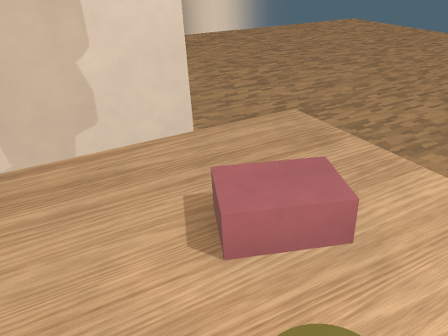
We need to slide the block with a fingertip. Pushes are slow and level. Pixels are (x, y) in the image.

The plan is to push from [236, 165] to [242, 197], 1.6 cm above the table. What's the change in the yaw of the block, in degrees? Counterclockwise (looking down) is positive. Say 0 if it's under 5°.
27
